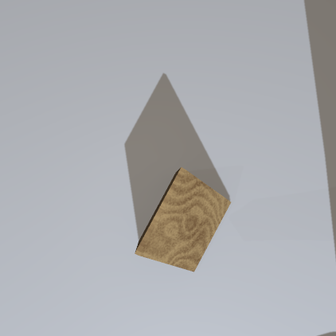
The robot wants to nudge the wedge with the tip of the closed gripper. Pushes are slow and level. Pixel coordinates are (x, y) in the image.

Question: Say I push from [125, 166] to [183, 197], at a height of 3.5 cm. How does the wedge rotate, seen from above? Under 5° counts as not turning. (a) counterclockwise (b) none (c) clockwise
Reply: c
